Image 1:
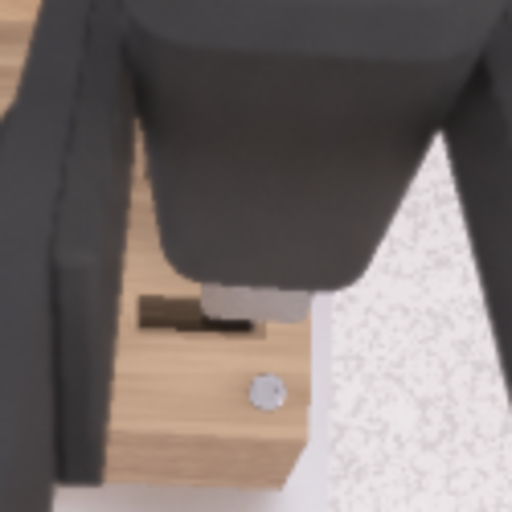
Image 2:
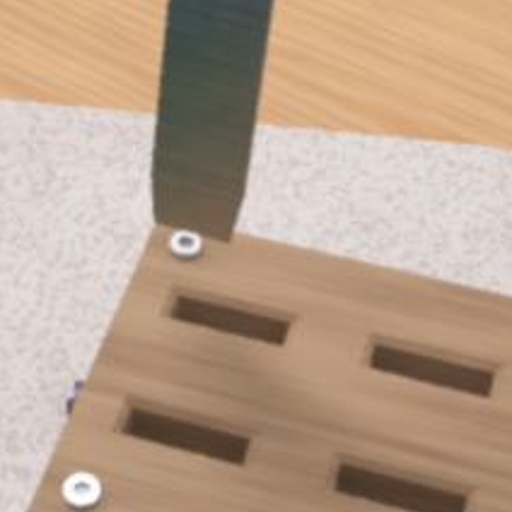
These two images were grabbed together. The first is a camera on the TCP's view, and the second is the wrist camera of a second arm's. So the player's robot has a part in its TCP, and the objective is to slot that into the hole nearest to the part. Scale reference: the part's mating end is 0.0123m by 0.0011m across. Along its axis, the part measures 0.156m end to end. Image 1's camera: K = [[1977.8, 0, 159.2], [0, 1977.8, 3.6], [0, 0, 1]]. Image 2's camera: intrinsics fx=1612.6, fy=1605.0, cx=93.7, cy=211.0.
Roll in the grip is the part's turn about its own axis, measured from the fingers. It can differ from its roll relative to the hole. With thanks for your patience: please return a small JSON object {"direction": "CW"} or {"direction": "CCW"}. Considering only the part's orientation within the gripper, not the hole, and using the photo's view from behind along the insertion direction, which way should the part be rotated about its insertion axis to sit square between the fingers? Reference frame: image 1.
{"direction": "CCW"}

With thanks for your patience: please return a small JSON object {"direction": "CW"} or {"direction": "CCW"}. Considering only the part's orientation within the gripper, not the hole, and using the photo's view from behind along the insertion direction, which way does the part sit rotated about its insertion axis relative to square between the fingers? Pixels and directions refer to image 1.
{"direction": "CW"}

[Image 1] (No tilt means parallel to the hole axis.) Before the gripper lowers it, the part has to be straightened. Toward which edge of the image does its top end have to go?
Right

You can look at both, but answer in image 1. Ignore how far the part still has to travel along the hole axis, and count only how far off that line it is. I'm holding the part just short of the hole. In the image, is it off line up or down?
down

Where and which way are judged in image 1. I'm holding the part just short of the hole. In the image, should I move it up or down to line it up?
up

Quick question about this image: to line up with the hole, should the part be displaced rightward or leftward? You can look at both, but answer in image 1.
It should be displaced leftward.

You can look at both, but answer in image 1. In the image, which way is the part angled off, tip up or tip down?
Tip up

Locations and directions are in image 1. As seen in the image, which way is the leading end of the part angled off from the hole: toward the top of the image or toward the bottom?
top

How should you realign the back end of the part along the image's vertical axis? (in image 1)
Tilt it up
